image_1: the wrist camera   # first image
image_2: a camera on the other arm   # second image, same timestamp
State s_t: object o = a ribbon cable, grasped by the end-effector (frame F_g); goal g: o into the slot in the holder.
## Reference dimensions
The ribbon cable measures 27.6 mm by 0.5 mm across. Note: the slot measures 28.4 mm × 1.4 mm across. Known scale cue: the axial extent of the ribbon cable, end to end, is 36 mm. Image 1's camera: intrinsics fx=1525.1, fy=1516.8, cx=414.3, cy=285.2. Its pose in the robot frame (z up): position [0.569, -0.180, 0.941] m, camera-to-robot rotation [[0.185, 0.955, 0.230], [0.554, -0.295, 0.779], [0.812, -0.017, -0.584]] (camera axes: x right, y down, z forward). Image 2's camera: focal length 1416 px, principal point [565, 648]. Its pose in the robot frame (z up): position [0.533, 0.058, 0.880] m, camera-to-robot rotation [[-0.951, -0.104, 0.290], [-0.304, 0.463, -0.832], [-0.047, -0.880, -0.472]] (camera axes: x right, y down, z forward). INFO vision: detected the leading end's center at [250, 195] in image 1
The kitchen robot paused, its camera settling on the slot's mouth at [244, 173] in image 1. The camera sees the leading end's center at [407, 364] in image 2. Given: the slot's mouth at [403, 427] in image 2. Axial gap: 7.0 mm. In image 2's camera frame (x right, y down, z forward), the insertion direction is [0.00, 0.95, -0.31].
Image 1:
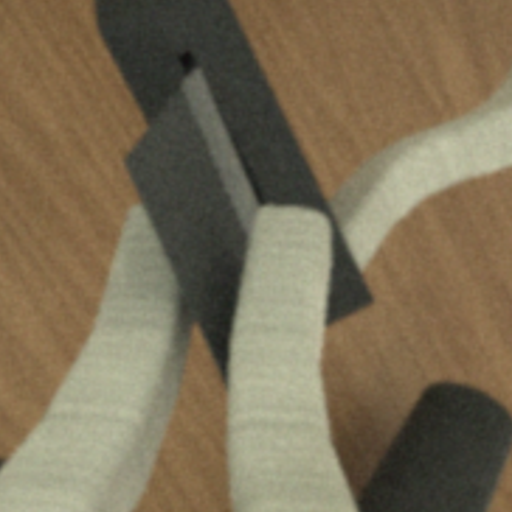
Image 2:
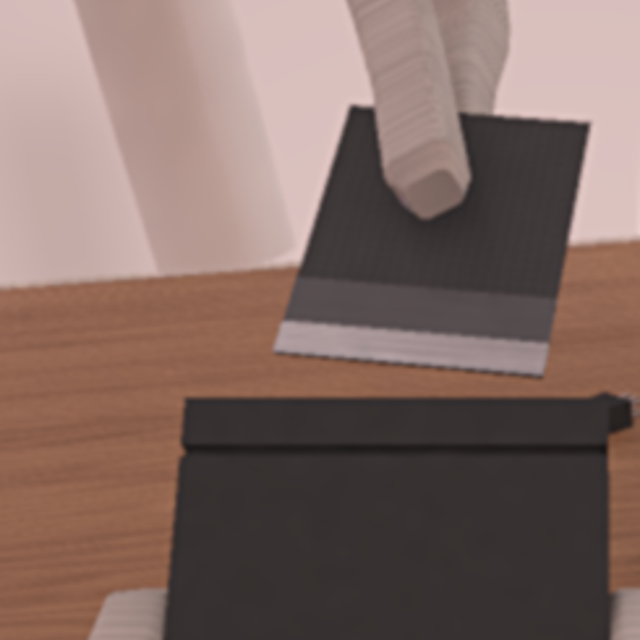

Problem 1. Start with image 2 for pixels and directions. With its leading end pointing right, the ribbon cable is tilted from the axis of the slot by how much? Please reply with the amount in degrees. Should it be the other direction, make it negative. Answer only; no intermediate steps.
-9
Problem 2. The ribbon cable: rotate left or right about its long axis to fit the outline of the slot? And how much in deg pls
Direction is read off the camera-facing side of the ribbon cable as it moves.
right, 3°
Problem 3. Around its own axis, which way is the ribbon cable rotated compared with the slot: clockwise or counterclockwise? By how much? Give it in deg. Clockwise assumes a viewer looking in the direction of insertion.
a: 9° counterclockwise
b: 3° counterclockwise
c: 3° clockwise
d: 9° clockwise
c
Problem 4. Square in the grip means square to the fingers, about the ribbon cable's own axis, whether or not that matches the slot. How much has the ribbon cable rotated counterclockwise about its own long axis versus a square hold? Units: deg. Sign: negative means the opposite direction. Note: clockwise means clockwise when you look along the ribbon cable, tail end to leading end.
23
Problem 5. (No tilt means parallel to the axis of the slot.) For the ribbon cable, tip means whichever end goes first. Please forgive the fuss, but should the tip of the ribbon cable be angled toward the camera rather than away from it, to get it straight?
No
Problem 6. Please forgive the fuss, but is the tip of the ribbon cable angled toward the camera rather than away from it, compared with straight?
Yes
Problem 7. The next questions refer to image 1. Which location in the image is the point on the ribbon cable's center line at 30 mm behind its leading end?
[209, 294]
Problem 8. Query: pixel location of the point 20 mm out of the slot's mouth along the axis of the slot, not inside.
[268, 240]
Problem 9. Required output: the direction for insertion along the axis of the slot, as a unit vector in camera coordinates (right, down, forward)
[-0.21, -0.37, 0.90]
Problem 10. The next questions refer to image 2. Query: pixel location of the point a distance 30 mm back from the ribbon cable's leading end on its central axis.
[459, 153]
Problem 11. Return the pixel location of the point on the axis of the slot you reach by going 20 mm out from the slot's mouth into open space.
[410, 251]
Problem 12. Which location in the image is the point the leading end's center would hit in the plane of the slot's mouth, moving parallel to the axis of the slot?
[404, 428]
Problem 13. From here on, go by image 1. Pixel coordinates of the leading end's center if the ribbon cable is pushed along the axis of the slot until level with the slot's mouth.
[243, 174]
